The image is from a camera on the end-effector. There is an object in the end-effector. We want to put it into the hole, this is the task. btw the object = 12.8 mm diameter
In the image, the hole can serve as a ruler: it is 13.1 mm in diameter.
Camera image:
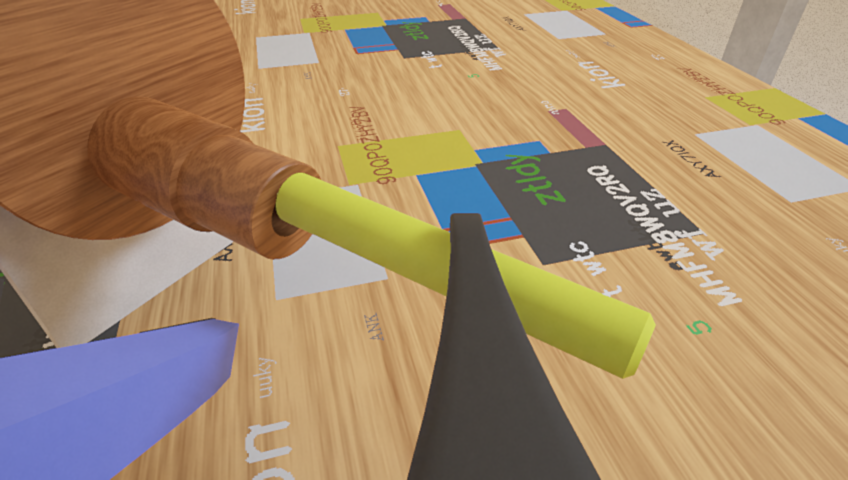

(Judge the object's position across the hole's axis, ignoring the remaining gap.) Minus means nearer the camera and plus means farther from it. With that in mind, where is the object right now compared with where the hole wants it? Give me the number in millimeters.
-2.7 mm
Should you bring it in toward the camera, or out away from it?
Out away from it
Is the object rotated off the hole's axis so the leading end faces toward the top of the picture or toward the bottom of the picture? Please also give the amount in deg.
1° up
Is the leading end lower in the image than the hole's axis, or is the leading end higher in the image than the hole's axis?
Higher
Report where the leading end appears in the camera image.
(291, 195)
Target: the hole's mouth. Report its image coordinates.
(290, 212)
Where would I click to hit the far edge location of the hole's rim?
(305, 218)
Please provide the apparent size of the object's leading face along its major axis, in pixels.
39
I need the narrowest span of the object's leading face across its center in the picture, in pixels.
26
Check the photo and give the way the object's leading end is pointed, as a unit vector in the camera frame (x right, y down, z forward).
[-0.84, -0.35, 0.42]
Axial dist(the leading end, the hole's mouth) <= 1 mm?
Yes
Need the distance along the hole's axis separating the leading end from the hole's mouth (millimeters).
0.2
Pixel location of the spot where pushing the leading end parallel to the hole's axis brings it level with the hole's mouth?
(290, 195)
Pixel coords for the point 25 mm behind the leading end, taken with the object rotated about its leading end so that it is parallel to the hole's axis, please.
(371, 229)
